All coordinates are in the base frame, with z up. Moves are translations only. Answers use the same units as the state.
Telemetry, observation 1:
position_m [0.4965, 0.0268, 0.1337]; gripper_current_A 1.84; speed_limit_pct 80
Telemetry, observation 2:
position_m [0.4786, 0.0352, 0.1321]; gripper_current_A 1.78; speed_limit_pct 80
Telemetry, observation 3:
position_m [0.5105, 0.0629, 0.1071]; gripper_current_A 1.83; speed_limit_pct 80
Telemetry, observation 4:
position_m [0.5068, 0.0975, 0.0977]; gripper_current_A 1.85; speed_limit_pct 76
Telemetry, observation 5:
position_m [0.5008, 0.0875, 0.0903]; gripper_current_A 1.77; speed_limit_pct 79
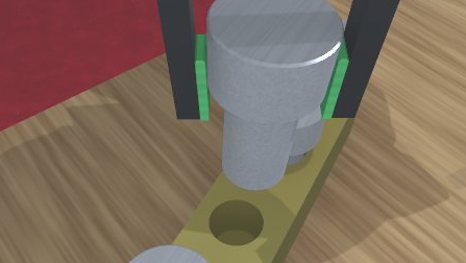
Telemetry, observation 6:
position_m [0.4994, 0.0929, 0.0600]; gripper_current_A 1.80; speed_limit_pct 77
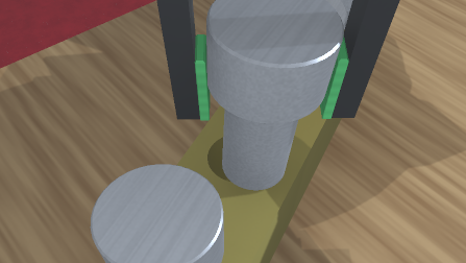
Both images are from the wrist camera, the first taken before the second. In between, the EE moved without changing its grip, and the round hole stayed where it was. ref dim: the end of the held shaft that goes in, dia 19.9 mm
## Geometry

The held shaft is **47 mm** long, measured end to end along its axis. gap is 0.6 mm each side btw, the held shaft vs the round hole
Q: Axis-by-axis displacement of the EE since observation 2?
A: [0.0208, 0.0577, -0.0721]
